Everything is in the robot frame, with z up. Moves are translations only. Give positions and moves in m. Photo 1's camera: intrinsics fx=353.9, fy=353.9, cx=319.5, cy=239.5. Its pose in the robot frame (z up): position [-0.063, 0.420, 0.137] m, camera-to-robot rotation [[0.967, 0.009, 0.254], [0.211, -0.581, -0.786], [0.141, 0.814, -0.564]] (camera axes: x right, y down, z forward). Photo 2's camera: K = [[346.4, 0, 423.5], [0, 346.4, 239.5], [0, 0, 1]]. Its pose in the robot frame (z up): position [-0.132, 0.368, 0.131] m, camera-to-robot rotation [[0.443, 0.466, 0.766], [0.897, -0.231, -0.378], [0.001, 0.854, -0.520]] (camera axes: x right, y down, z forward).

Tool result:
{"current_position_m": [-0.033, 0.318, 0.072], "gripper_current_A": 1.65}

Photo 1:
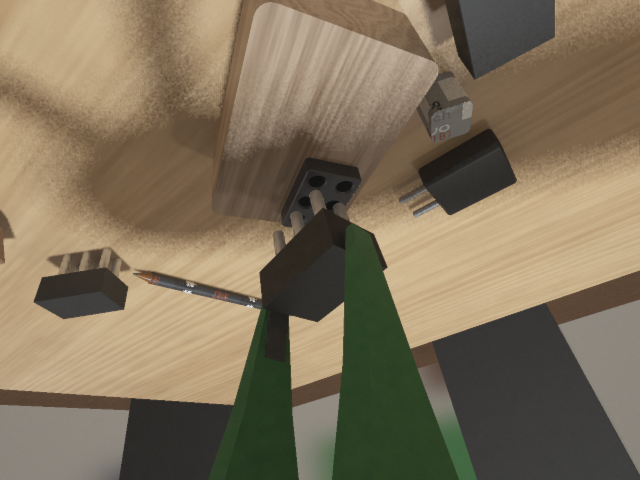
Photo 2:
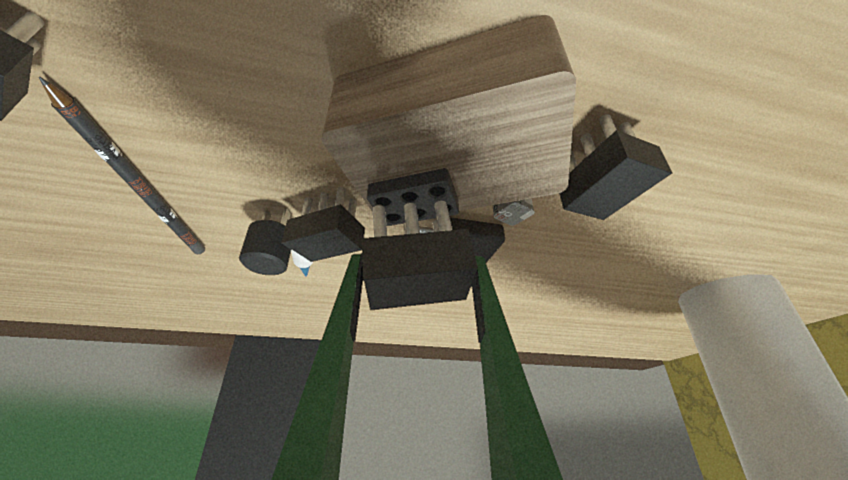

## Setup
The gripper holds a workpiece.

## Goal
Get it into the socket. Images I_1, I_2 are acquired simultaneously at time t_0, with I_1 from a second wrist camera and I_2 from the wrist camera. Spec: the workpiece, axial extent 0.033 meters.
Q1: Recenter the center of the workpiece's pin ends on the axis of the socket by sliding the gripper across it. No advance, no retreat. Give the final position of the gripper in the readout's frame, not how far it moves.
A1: [-0.026, 0.316, 0.072]
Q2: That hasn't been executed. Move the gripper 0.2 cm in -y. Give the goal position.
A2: [-0.033, 0.316, 0.072]
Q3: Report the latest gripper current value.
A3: 1.65 A
